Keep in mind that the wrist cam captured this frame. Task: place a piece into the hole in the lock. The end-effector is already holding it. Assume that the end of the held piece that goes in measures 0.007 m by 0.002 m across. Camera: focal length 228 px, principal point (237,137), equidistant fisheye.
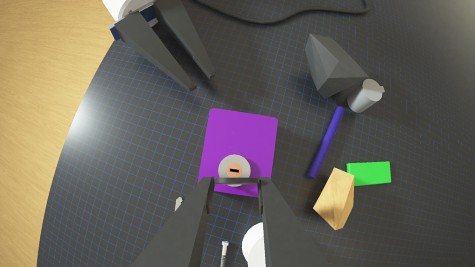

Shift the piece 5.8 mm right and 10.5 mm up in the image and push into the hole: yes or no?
No. Tilt the piece's rear end 10 deg left and 5 deg down in the image, pivoting on its leading end. Twist it 8 deg clockwise, as seen from its rear end. Then make that move, and guide it straight in.
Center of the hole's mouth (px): (234,170)
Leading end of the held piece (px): (227,183)
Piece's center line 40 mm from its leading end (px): (237,180)
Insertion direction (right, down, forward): [-0.02, 0.16, 0.99]
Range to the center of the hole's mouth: 18.6 cm
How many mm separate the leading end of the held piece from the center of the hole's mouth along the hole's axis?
Can't tell exactly from nearly end-on: roughly 0 to 5 mm. A side view would help.
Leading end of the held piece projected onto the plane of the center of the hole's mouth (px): (227,183)
